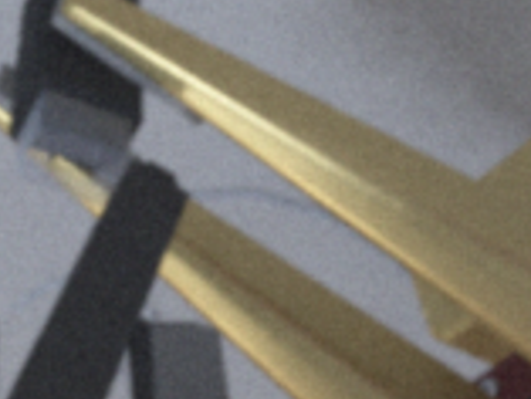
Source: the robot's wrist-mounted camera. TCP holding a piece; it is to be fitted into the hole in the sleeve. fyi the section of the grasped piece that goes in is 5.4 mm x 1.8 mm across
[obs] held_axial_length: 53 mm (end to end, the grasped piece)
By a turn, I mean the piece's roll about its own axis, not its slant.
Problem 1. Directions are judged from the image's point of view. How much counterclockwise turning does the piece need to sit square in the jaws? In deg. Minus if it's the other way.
+24.2
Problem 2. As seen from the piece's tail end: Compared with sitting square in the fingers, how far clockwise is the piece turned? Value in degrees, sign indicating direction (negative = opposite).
+24.2
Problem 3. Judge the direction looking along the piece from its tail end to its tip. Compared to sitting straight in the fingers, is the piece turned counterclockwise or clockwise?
Clockwise
